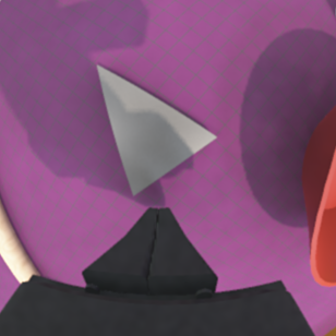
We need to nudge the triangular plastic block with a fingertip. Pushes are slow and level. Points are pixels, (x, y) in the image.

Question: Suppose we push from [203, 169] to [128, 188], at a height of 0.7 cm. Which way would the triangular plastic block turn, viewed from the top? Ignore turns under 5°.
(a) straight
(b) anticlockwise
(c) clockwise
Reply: c

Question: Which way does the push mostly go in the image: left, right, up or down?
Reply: left
